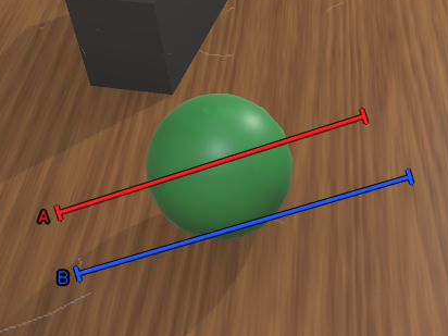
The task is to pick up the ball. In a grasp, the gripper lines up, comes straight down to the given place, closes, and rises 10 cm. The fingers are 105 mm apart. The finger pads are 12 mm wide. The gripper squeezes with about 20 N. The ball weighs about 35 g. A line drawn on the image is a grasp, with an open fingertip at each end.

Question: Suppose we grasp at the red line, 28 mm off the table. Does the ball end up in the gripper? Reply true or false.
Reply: true
